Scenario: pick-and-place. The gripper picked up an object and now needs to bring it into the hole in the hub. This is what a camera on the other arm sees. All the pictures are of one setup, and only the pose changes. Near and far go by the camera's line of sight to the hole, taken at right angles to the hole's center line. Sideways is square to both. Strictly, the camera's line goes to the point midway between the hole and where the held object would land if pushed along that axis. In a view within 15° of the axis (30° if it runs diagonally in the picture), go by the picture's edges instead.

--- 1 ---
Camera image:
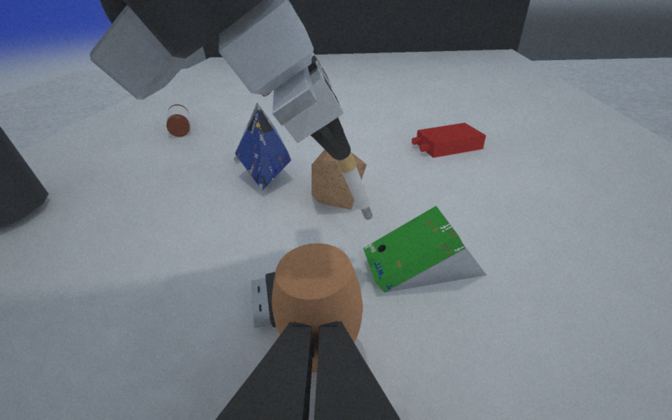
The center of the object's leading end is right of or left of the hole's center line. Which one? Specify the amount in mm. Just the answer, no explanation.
5 mm right
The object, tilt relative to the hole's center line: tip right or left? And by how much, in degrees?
13 degrees left
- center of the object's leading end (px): (369, 218)
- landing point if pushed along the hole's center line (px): (389, 244)

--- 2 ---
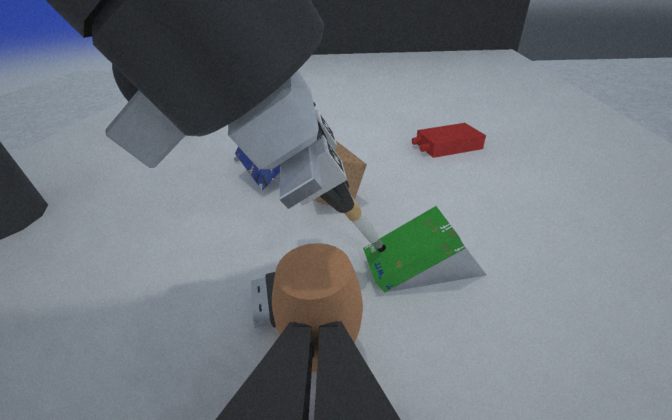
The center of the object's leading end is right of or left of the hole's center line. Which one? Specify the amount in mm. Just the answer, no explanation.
0 mm
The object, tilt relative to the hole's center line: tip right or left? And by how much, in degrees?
0 degrees
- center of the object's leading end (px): (379, 245)
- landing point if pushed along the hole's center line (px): (381, 248)

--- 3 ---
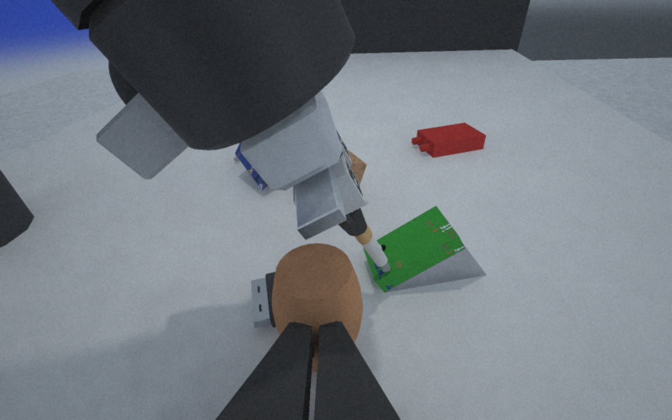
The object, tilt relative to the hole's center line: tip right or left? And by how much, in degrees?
4 degrees left
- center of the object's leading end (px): (386, 269)
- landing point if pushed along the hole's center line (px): (387, 269)

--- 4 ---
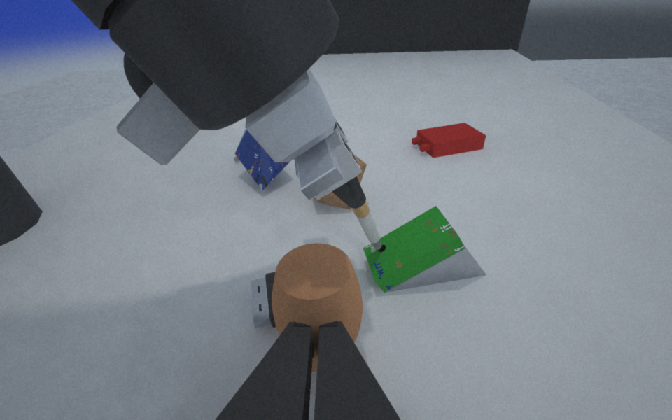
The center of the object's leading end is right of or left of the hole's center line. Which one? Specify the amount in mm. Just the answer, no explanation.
1 mm left
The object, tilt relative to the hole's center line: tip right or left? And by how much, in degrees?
10 degrees left
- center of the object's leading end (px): (378, 247)
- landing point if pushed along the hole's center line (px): (380, 249)

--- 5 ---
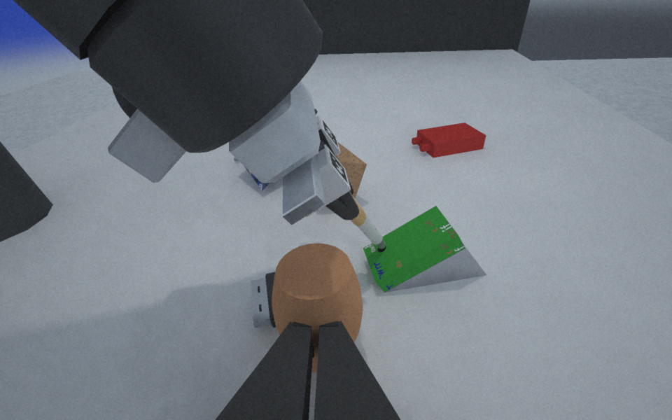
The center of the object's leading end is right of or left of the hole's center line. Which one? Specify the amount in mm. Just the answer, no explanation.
1 mm right
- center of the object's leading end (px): (382, 246)
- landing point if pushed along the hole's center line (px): (382, 246)

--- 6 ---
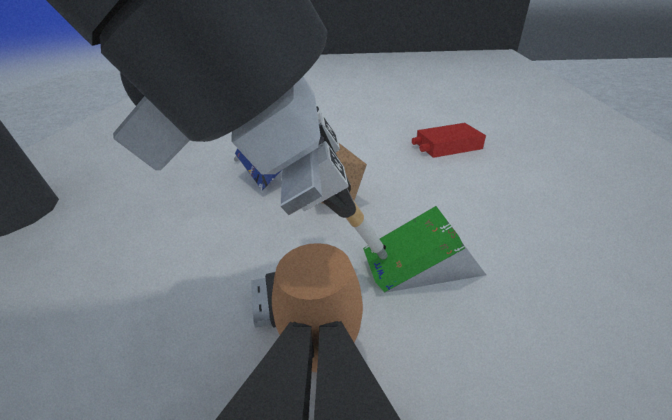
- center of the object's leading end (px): (384, 256)
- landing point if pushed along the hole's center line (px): (384, 257)

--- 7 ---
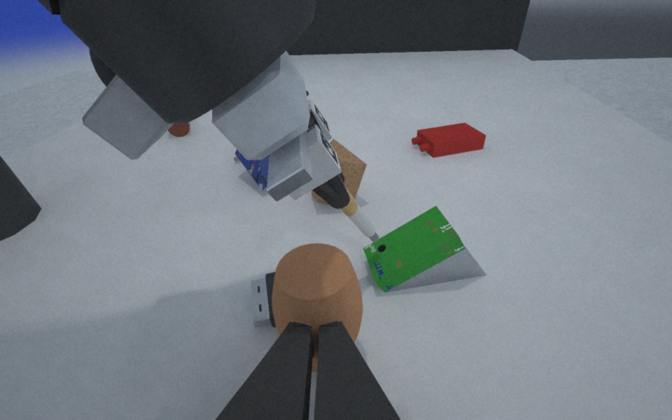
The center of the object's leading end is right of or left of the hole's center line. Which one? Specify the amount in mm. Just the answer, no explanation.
1 mm right
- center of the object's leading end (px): (376, 239)
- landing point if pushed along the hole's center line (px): (383, 249)
